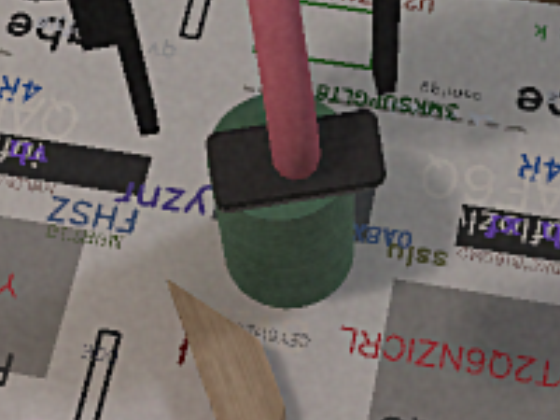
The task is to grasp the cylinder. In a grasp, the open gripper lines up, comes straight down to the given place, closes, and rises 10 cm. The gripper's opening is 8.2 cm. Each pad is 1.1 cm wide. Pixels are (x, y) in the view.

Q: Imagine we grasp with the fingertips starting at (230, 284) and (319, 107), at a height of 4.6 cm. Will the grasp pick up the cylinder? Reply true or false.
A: true
